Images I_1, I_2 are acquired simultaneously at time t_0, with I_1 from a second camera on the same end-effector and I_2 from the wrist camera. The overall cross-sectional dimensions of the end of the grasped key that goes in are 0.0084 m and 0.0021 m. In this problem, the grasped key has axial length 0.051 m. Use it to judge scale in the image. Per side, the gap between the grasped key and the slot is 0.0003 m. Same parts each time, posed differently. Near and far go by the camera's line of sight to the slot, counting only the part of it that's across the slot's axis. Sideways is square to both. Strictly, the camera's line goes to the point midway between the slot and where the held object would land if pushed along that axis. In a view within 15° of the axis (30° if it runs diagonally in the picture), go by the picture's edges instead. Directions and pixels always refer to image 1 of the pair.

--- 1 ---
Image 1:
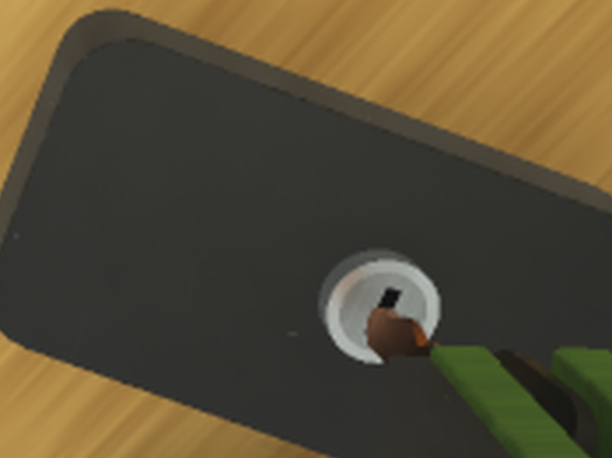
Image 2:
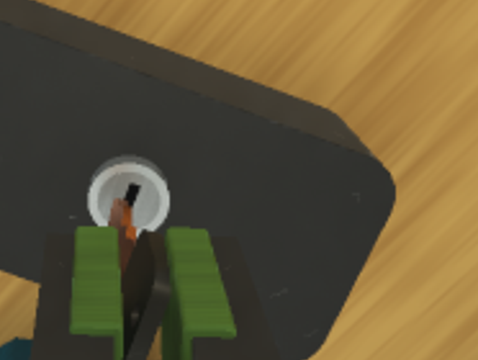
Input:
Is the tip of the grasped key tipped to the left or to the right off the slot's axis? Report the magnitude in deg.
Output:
Left, 5°

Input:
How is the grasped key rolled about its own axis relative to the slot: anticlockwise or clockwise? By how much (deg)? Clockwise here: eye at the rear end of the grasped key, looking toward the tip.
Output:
Anticlockwise, 1°

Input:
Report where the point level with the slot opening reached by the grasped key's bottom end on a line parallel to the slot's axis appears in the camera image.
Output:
[367, 306]

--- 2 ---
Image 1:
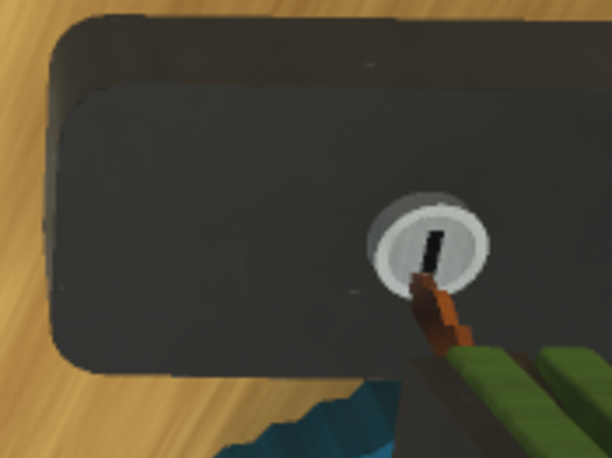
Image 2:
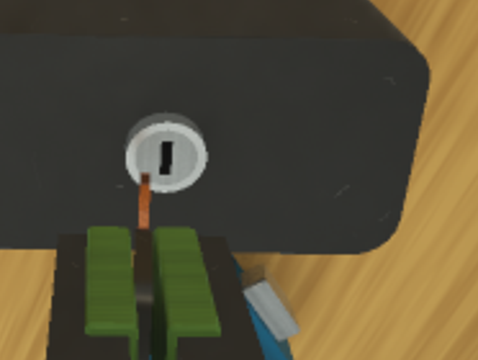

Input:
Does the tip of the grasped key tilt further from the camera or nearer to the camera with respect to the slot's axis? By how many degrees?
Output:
Further, 4°

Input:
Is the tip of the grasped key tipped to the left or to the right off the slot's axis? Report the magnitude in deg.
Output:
Right, 2°

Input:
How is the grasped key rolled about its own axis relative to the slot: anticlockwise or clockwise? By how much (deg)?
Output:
0°

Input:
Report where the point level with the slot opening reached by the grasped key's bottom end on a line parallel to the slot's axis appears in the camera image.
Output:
[400, 254]

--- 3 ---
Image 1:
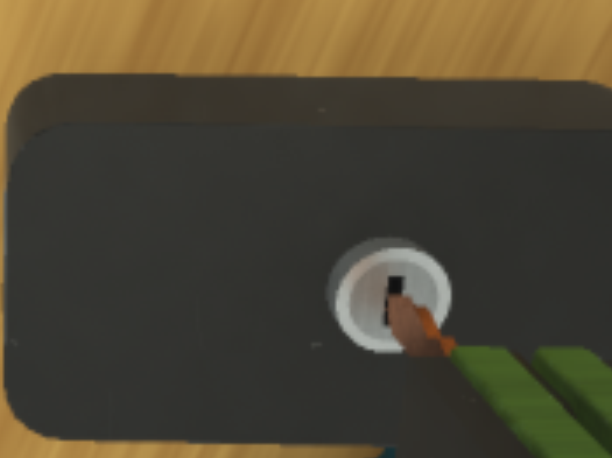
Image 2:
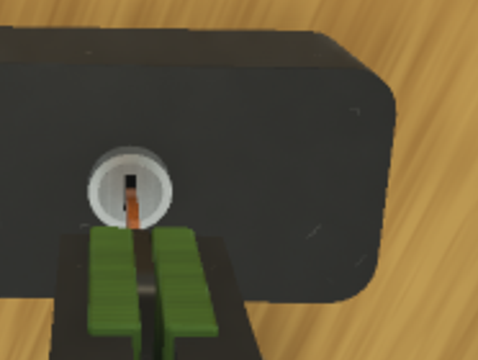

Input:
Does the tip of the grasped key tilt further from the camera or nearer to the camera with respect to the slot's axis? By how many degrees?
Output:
0°

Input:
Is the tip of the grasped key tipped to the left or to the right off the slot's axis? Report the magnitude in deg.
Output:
0°

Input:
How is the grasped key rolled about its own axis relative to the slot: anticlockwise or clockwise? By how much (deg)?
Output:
0°

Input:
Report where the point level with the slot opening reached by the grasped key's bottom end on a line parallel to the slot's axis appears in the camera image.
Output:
[393, 300]

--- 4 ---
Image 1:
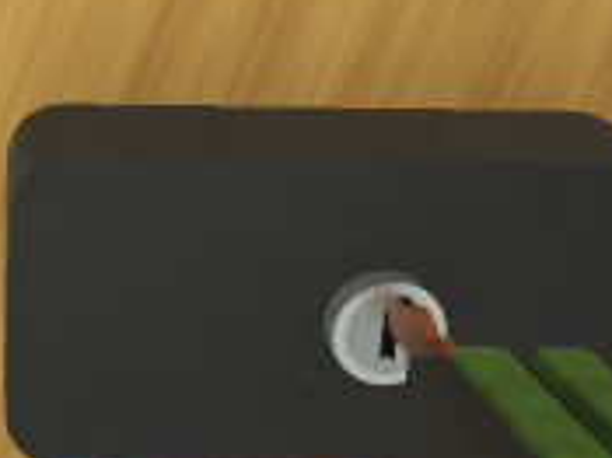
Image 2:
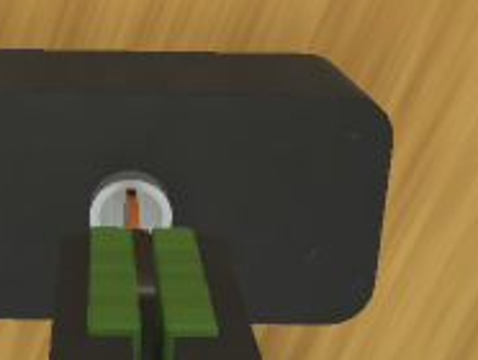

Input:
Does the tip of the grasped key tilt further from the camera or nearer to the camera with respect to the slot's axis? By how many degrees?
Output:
0°

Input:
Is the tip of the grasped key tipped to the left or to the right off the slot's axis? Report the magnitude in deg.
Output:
0°

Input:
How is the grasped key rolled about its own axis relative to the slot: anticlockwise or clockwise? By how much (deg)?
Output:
0°

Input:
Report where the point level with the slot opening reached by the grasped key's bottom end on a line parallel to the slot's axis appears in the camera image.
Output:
[392, 299]

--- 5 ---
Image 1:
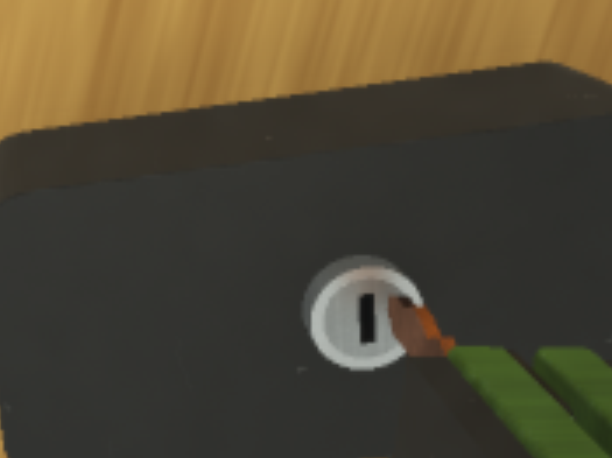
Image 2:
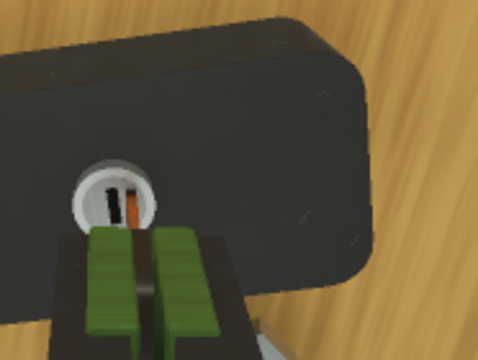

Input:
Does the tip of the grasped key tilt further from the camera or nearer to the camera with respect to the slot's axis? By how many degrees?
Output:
0°

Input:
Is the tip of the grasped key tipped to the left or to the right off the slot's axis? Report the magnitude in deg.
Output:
0°

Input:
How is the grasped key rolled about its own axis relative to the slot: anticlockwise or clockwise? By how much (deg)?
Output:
Clockwise, 8°

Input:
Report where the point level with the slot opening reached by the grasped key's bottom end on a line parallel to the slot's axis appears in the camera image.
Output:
[391, 298]

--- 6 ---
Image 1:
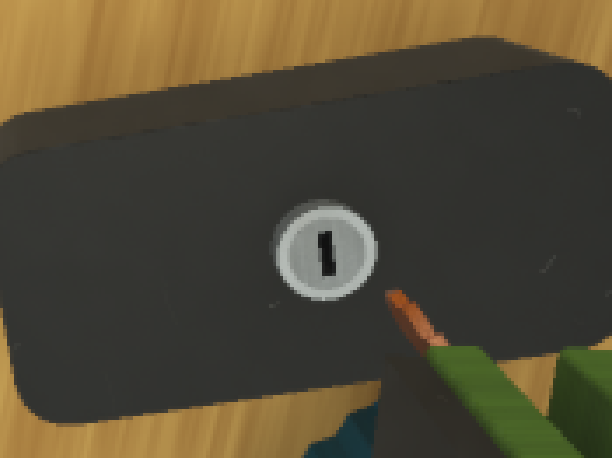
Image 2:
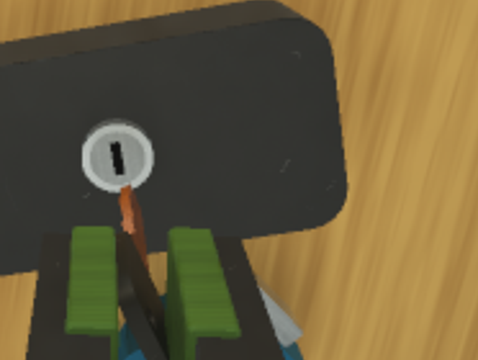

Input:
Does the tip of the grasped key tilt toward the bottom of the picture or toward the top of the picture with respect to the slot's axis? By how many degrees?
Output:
Up, 4°

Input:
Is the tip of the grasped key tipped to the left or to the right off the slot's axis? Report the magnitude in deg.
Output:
Left, 1°

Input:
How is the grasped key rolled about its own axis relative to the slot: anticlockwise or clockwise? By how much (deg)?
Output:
Anticlockwise, 14°

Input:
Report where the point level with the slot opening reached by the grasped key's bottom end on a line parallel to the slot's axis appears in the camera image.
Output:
[338, 240]
